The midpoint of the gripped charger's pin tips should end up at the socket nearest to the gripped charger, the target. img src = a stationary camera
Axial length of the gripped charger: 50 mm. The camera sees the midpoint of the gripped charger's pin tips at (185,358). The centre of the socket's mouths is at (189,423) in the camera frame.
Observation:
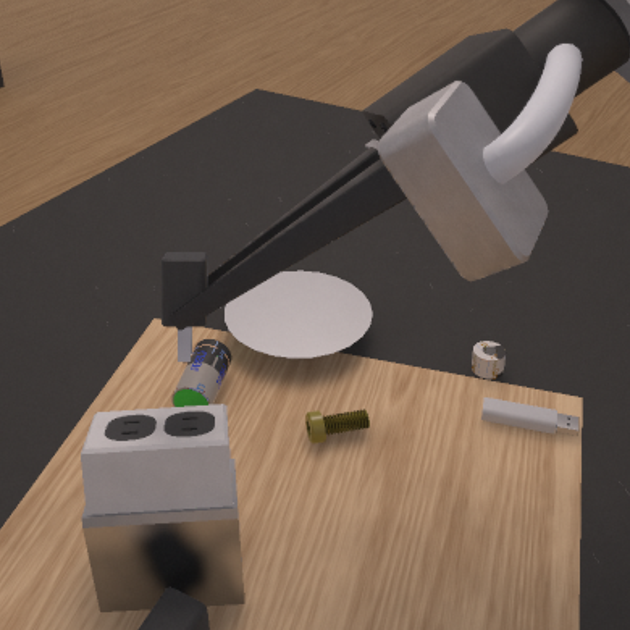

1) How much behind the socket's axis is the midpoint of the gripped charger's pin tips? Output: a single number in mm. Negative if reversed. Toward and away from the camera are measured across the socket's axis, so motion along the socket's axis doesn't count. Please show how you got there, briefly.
Tip at (185,358), socket at (189,423)
Gap along the axis ≈ 31.0 mm
Pushed straight in, it lands at (190,418)
Its miss has a component of 4.4 px away from the viewer
Scale that way ≈ 0.82 px/mm
Offset = 4.4 / 0.82 = 5.4 mm
Final answer: +5.4
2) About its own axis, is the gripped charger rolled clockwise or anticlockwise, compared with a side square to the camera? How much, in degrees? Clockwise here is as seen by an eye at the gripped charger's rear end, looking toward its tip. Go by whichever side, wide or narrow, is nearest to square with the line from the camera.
clockwise, 4°
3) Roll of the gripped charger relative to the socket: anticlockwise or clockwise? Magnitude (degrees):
clockwise, 2°
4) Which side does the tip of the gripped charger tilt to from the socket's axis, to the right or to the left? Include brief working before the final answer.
Tip at (185,358)
50 mm back along its center line: (184,256)
If it were straight, that would be at (176,256)
The difference has a component of 7.9 px to the right
At about 2.11 px/mm, that's 7.9 / 2.11 = 3.7 mm
Its rear end leans asin(3.7 / 50) = 4° that way, so its tip points to the left
Final answer: left
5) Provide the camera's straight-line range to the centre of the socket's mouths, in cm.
41.4 cm
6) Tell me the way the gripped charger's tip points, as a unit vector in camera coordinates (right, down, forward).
[0.00, 0.99, 0.12]
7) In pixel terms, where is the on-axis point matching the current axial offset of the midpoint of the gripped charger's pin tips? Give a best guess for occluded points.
(184,361)
